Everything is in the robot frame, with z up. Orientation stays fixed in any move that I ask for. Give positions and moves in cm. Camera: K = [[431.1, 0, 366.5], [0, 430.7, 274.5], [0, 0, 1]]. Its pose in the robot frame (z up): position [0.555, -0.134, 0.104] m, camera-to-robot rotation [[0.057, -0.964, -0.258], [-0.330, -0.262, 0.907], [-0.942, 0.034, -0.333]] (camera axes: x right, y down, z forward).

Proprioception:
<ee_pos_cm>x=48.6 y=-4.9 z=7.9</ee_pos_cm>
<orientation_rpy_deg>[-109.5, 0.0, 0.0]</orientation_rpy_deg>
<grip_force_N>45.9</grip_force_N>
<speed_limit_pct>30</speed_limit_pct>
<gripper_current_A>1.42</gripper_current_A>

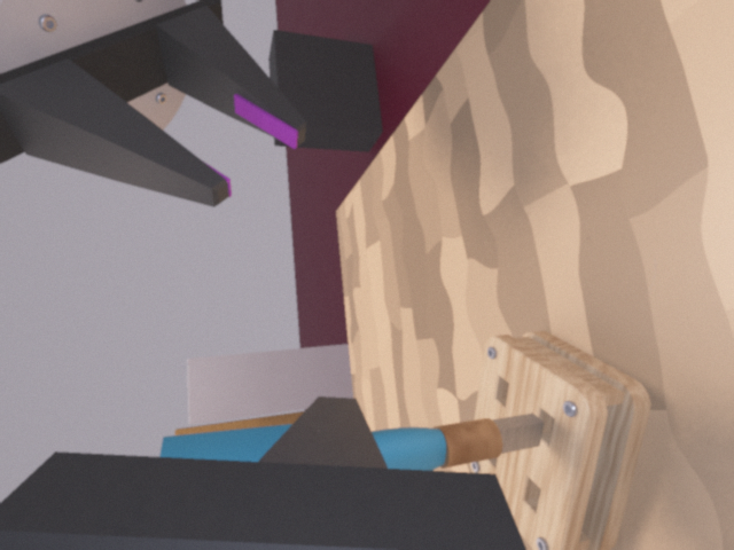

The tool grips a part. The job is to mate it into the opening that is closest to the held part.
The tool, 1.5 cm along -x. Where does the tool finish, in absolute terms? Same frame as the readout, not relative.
x=47.1 y=-4.9 z=7.9
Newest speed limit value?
30%
